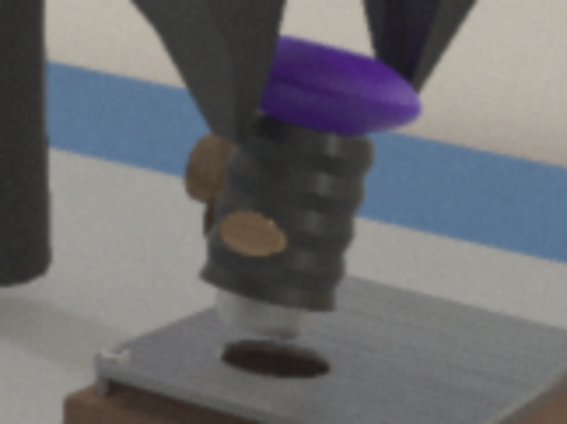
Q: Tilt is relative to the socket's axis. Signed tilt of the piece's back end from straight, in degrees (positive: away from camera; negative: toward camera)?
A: +8°
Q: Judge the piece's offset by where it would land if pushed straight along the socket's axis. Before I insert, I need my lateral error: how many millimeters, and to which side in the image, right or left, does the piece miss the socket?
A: 5.0 mm, left
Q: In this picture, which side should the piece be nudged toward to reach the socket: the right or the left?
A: It should be nudged toward the right.
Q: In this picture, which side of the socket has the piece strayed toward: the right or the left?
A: It has strayed toward the left.
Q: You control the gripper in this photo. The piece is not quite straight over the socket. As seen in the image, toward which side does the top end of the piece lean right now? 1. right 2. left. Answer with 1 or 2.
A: 1
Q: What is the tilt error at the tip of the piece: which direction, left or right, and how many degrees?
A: Left, 7°
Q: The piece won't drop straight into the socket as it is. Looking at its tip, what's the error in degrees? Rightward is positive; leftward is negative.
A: -7°
